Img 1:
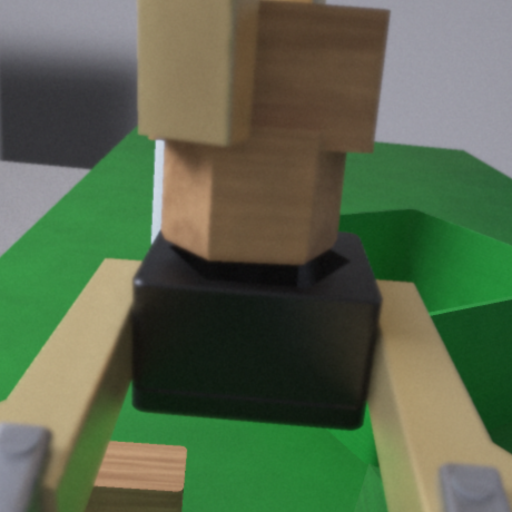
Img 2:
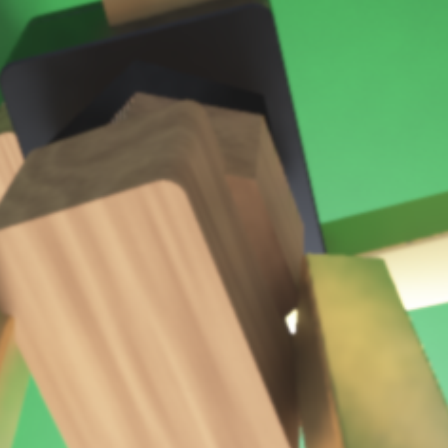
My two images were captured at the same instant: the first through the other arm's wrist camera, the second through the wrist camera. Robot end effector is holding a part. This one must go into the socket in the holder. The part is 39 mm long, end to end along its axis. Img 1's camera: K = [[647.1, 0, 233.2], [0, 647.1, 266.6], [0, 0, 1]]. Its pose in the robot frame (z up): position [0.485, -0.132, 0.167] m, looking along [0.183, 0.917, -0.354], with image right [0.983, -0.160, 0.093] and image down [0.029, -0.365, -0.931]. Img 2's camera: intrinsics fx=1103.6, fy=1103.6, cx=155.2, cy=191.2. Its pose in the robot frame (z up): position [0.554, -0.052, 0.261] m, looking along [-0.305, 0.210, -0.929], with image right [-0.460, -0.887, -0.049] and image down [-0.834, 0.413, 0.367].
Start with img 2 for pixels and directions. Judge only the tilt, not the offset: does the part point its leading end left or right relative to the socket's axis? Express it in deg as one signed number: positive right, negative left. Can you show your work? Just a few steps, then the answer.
Leading end at [182, 197]
30 mm back along its center line: [152, 319]
If it were straight, that would be at [179, 314]
The difference has a component of 26.2 px left
At about 9.71 px/mm, that's 26.2 / 9.71 = 2.7 mm
Its back end leans asin(2.7 / 30) = 5° that way, so its leading end points right
=> 5
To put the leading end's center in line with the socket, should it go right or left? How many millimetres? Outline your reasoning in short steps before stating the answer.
Leading end at [182, 197], socket at [169, 179]
Gap along the axis ≈ 2.4 mm
Pushed straight in, it lands at [183, 190]
Its miss has a component of 14.6 px right
Scale that way ≈ 7.72 px/mm
Offset = 14.6 / 7.72 = 1.9 mm
=> left, 1.9 mm
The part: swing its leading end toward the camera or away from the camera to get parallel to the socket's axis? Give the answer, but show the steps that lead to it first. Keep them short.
If it were straight, the part would be seen about 24° from end-on
It's seen about 26° from end-on
Its back end leans 26 - 24 = 2° away from the camera, so its leading end points toward the camera
=> away
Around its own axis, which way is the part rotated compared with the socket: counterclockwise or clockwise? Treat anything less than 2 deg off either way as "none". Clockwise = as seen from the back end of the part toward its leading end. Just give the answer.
counterclockwise
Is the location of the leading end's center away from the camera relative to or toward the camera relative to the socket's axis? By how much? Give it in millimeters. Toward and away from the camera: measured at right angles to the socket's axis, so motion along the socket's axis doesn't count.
away, 1.5 mm
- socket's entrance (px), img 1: [259, 253]
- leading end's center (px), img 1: [249, 243]
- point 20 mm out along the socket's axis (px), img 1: [268, 142]
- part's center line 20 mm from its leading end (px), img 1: [257, 128]
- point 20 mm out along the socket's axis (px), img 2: [164, 247]
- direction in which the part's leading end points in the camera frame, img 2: [0.13, -0.41, 0.90]
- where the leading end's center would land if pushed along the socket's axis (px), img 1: [248, 255]
